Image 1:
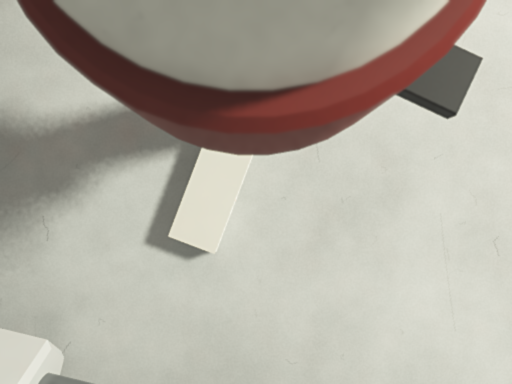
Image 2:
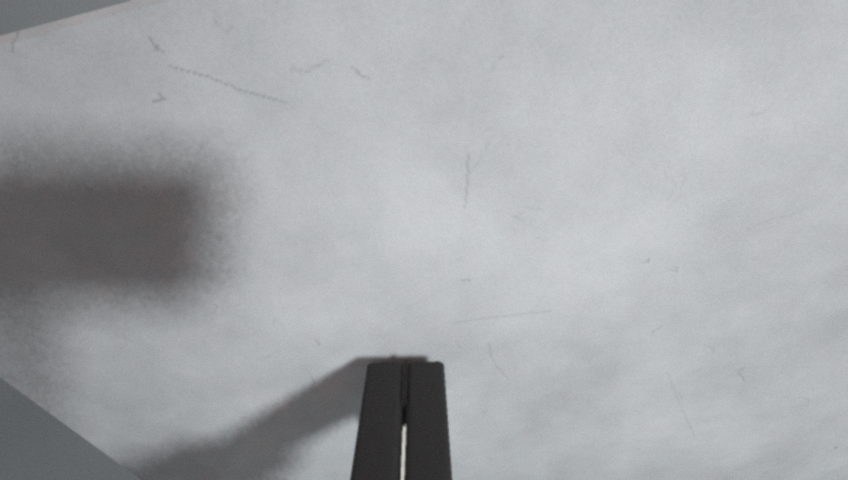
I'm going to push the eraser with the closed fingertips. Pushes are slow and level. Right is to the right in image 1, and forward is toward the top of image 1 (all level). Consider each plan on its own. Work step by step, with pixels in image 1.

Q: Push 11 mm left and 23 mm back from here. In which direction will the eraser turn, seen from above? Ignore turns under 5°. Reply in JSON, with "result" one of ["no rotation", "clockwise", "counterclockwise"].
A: Center of mass: (214, 187)
Path: (254, 100) to (233, 145)
The line of the push goes through the center of mass.
That leaves almost no lever to turn it.
Answer: {"result": "no rotation"}

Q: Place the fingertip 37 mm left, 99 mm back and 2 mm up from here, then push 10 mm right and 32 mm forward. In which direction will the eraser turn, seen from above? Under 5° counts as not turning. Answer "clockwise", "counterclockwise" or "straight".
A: Center of mass: (214, 187)
Path: (180, 299) to (200, 235)
Looking along the push, its line passes 1 mm right of the center of mass.
That leaves almost no lever to turn it.
Answer: straight
